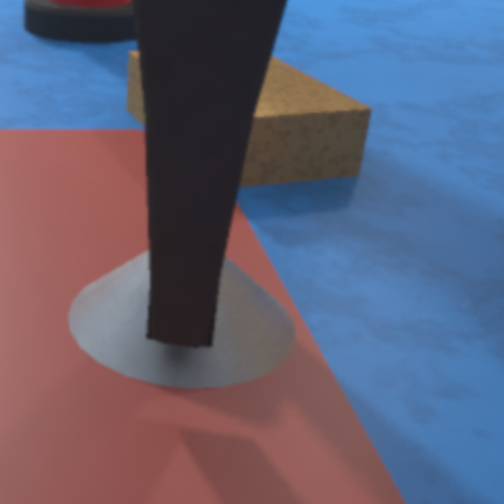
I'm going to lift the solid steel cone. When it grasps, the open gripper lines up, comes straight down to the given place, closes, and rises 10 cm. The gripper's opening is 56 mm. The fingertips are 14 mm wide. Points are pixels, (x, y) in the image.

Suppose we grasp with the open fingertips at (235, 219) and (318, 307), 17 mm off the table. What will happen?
The fingers miss it, and close on air.
